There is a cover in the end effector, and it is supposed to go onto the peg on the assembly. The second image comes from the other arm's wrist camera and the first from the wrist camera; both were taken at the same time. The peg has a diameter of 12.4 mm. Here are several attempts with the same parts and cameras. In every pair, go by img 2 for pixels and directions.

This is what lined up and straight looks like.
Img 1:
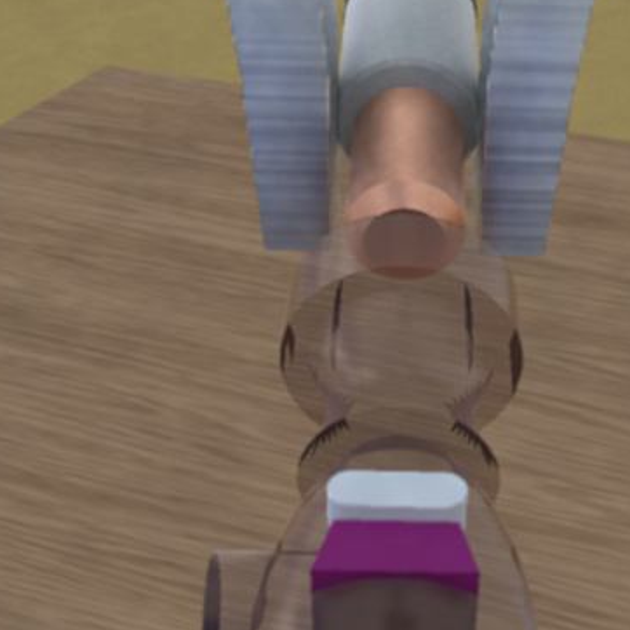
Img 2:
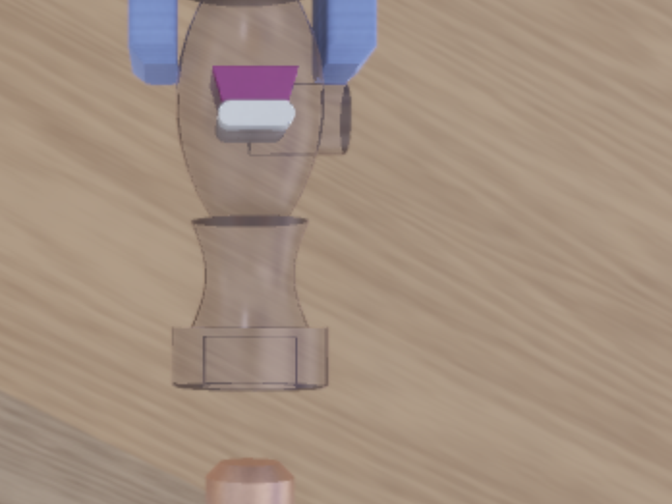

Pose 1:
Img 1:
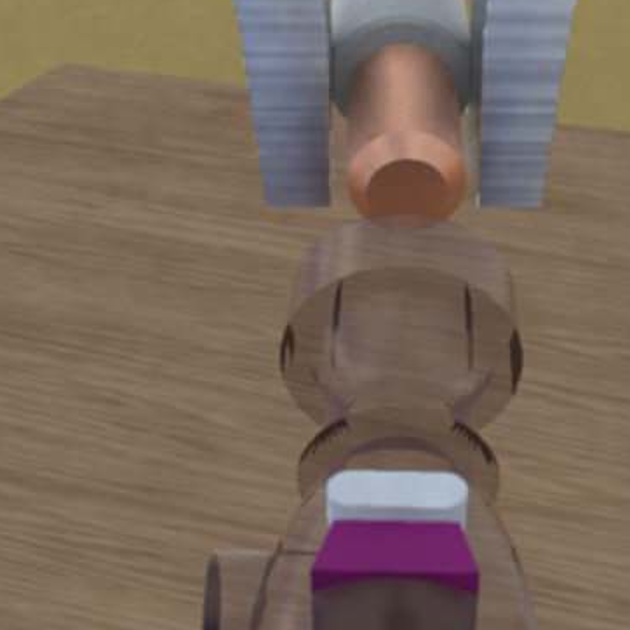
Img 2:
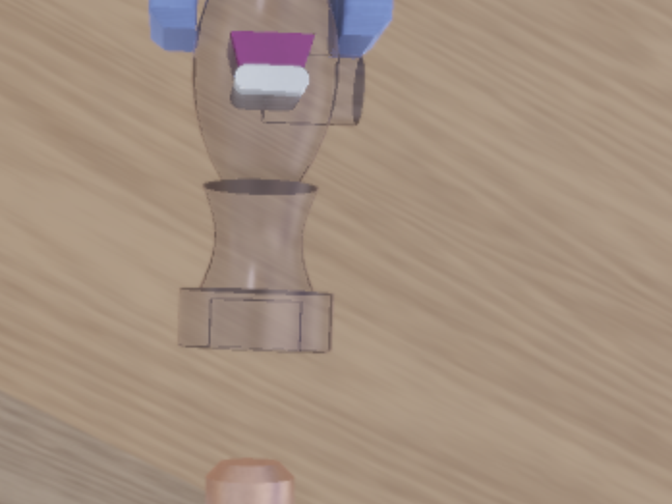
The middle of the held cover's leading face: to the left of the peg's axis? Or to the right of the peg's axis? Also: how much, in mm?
right, 0.6 mm

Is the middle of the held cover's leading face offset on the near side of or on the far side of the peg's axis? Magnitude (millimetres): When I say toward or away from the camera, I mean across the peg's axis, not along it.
far side, 2.5 mm

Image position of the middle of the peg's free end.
[249, 462]

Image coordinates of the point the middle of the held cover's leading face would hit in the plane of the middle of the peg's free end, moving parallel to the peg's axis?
[254, 459]
